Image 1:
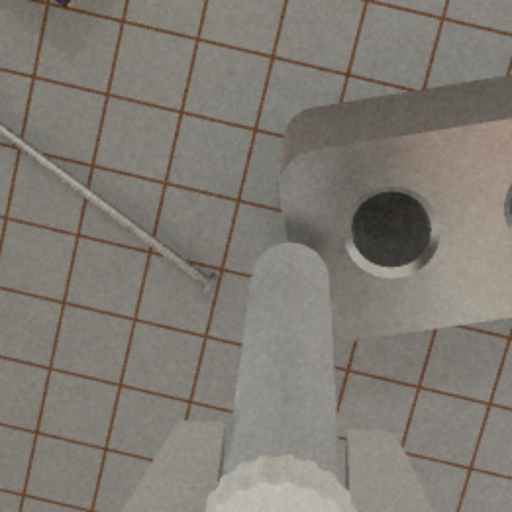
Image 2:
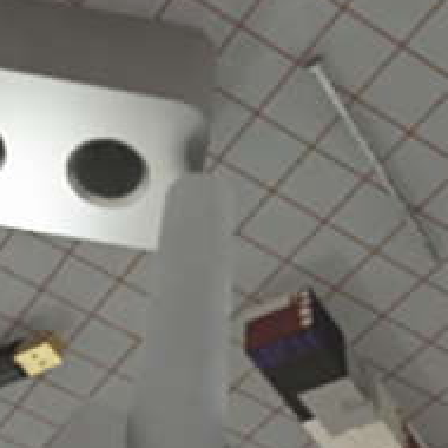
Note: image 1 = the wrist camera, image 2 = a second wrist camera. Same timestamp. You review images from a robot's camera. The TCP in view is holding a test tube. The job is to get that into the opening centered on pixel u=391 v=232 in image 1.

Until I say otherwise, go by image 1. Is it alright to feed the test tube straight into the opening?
No. Move the test tube 19.0 mm to the right and 4.4 mm nearer to the camera. Then guide it straight in.
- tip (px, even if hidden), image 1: [290, 277]
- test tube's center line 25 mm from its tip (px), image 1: [287, 339]
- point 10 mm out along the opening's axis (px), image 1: [396, 252]
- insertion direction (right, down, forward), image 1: [0.04, -0.18, 0.98]
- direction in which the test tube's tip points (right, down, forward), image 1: [0.04, -0.18, 0.98]
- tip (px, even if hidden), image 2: [200, 199]
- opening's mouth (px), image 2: [107, 174]
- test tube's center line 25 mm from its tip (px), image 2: [191, 285]
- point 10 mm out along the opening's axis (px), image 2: [99, 203]
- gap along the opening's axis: 6.8 mm
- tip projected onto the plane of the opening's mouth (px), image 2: [202, 179]
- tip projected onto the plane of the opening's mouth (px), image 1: [290, 263]
